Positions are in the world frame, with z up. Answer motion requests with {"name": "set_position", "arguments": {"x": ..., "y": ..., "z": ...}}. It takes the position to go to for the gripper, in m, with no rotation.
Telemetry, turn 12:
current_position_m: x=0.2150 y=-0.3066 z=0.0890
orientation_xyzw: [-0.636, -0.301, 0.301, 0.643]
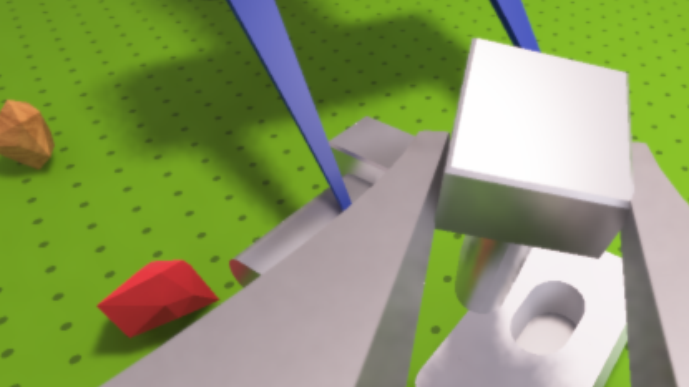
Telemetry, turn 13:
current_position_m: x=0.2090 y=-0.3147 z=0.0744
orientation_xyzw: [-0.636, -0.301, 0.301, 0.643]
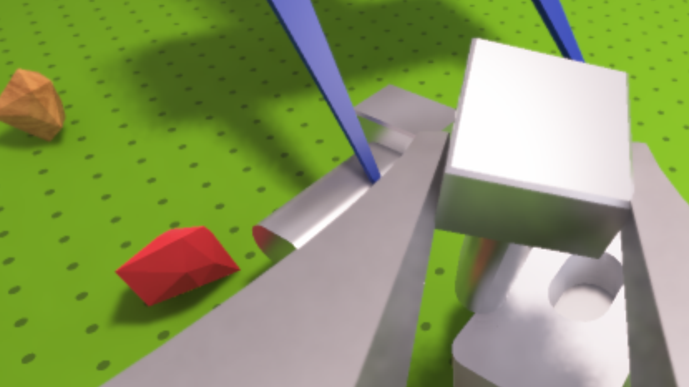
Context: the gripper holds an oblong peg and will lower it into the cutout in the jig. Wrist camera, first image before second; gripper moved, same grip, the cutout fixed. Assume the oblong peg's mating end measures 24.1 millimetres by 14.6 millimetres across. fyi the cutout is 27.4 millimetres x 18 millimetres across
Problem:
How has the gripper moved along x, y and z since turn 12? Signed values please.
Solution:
x=-0.0060 y=-0.0081 z=-0.0146
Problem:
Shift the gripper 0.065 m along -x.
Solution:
{"name": "set_position", "arguments": {"x": 0.1440, "y": -0.3147, "z": 0.0744}}
